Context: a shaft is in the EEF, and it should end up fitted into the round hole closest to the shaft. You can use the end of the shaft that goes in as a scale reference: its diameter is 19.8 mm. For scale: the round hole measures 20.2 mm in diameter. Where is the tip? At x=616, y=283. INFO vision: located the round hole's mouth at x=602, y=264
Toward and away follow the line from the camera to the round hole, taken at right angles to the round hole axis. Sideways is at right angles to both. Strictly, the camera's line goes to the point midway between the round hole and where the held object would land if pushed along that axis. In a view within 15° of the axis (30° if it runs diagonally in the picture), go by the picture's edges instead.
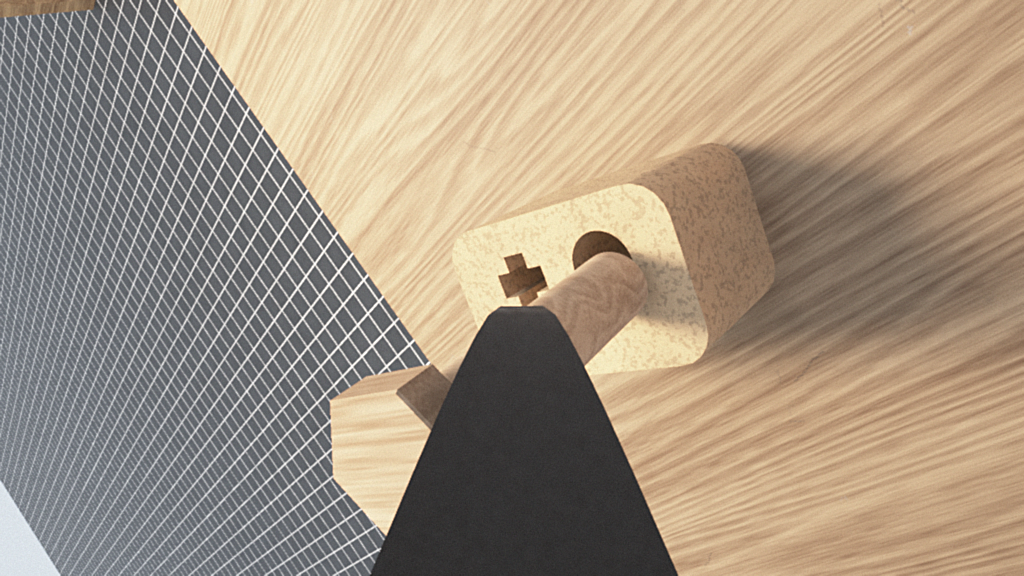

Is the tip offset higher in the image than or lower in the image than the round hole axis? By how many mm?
6.6 mm lower

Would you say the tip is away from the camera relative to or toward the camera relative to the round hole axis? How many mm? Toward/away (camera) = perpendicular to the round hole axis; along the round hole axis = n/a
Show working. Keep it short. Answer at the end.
Tip at x=616, y=283, round hole at x=602, y=264
Gap along the axis ≈ 1.0 mm
Pushed straight in, it lands at x=618, y=282
Its miss has a component of 3.7 px toward the camera
Scale that way ≈ 2.86 px/mm
Offset = 3.7 / 2.86 = 1.3 mm
Answer: 1.3 mm toward

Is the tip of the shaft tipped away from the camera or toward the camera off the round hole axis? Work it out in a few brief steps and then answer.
If it were straight, the shaft would be seen about 38° from end-on
It's seen about 32° from end-on
Its tail end leans 38 - 32 = 6° toward the camera, so its tip points away from the camera
Answer: Away
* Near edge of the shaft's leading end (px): x=637, y=270
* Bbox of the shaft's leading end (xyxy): [590, 256, 643, 310]
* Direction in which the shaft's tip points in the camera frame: [0.51, -0.35, 0.79]
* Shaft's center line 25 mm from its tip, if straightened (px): x=566, y=318
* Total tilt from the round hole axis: 7°
